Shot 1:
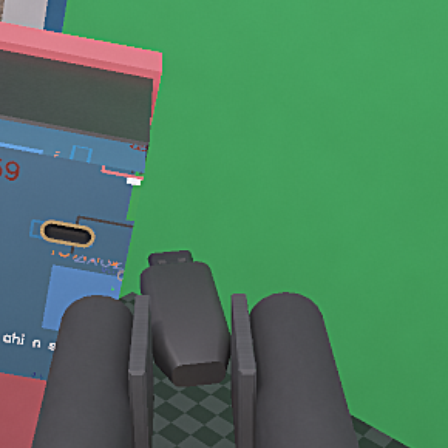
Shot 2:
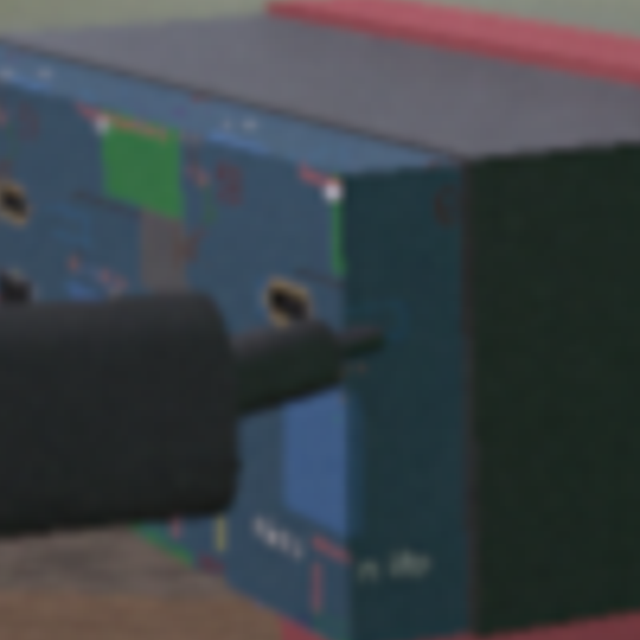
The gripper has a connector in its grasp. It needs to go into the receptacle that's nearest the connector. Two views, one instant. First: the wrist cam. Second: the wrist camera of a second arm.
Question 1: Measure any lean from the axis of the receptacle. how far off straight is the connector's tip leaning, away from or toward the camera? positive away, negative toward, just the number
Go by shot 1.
-6.6°

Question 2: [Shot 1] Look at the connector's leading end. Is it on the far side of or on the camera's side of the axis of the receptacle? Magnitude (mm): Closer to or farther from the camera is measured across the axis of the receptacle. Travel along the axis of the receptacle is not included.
Far side, 1.4 mm

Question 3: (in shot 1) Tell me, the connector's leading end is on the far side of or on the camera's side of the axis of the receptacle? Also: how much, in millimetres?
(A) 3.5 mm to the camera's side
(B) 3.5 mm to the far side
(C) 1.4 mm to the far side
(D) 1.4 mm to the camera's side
C

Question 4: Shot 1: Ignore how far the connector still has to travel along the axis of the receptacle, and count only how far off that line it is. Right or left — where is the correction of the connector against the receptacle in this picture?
Left

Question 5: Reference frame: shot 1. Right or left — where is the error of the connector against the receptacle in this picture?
Right

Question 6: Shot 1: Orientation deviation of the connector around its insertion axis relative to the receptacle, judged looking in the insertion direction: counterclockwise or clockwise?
counterclockwise

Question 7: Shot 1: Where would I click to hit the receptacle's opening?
[67, 233]

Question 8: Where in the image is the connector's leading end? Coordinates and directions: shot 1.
[169, 256]

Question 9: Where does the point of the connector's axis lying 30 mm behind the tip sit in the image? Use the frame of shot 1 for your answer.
[196, 363]

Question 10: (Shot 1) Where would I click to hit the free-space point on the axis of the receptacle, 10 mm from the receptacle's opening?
[61, 258]

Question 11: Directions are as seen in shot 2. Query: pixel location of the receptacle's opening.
[288, 305]

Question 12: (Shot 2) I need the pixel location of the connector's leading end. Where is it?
[362, 339]

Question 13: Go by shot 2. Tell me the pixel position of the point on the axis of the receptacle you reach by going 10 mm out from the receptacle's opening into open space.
[199, 315]

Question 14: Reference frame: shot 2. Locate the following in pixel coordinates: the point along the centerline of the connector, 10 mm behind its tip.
[278, 364]

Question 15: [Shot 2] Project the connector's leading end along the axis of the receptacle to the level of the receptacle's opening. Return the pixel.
[378, 337]

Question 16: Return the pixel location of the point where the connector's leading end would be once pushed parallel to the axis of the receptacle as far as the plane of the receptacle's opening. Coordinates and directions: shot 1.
[169, 251]
